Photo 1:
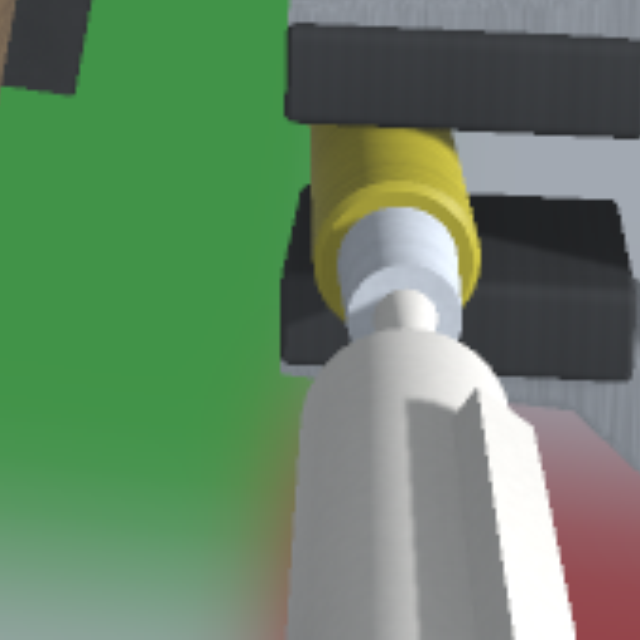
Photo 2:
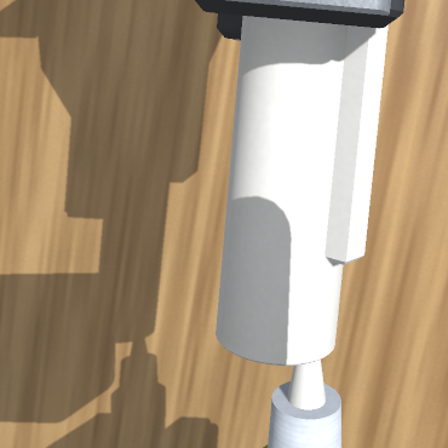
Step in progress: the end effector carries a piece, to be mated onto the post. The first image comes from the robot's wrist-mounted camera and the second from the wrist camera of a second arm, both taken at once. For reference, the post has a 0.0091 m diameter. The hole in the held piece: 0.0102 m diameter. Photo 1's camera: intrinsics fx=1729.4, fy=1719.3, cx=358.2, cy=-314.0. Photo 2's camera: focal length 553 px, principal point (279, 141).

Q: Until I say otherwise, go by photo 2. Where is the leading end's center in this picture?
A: (275, 338)
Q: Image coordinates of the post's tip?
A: (308, 352)
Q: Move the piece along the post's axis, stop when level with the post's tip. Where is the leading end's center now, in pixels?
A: (274, 350)
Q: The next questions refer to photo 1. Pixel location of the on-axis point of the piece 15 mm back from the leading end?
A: (412, 556)
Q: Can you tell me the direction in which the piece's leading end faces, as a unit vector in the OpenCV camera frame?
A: [0.00, -0.07, 1.00]
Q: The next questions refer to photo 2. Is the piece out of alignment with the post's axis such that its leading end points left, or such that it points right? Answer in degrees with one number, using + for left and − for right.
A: 3.3
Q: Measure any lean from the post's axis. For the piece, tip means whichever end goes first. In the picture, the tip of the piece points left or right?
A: left
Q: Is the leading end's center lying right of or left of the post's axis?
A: left
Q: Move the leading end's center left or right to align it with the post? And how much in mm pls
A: 3.9 mm right
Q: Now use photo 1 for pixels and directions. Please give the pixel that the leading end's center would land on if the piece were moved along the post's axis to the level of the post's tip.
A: (404, 415)
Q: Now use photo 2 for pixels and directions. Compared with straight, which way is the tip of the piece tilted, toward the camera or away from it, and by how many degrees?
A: Toward the camera, 2.4°
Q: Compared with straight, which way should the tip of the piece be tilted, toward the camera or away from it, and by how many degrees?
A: Away from the camera, 2.4°
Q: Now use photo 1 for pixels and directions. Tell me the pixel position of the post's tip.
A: (410, 360)
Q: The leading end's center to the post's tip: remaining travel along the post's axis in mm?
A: 1.5 mm
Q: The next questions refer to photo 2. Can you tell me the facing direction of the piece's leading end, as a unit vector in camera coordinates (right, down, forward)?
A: [-0.09, 0.99, 0.07]
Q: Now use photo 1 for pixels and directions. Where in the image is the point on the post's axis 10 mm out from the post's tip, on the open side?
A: (421, 444)
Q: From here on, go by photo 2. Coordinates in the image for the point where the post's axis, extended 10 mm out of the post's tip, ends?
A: (311, 269)
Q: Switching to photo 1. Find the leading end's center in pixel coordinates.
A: (405, 427)
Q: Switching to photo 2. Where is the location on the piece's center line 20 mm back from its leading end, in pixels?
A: (290, 169)
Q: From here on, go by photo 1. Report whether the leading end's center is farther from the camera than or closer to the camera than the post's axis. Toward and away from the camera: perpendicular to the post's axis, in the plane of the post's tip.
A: farther
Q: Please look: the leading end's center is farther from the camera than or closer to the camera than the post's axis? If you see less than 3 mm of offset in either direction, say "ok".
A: farther
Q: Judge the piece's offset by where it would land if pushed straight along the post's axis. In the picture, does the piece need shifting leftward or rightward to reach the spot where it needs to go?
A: It needs shifting rightward.
